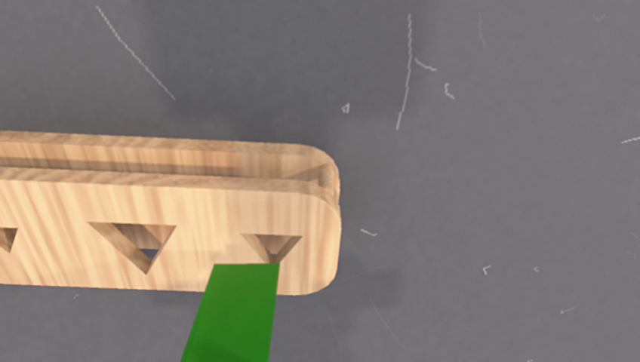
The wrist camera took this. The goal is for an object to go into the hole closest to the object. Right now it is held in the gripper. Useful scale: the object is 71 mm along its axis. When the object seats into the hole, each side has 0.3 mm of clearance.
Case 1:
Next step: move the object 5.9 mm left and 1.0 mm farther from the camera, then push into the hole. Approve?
No. That move goes the wrong way. Tilt the object's rear end 13° farther from the camera, pivoting on its tip. Twist it 3° clockwise, as seen from its rear end. Move the object 5.9 mm right and 1.0 mm farther from the camera. Then push it straight in.
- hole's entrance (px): (271, 247)
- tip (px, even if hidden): (248, 276)
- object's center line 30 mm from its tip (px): (233, 348)
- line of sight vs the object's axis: 37°
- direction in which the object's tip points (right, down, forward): [-0.01, -0.41, 0.91]
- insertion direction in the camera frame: [0.01, -0.61, 0.79]
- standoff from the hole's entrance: 14.5 mm
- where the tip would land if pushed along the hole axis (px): (254, 243)
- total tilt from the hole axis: 14°
